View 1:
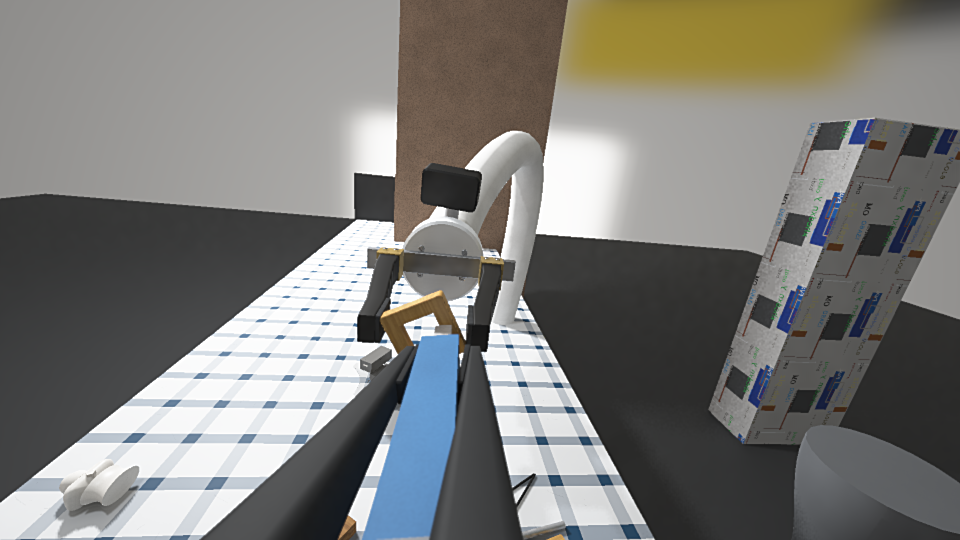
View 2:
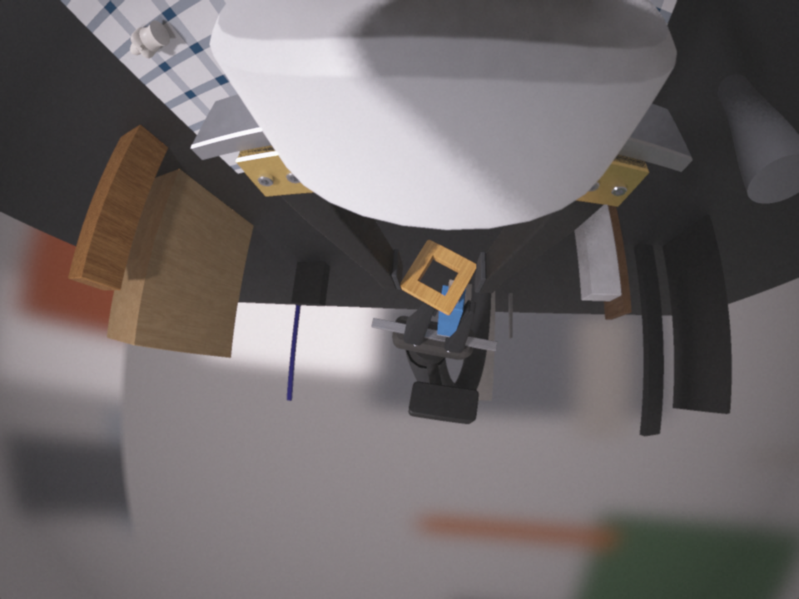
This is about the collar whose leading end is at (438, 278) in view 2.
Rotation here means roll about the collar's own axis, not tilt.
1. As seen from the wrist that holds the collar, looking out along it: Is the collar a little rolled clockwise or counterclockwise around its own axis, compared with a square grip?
clockwise

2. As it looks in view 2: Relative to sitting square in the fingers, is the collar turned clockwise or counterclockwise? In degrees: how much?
clockwise, 27.7 degrees

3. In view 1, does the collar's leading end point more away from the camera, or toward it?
toward

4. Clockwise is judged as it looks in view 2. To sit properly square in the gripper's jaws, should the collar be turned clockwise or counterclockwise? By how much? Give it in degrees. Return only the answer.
counterclockwise, 27.7 degrees
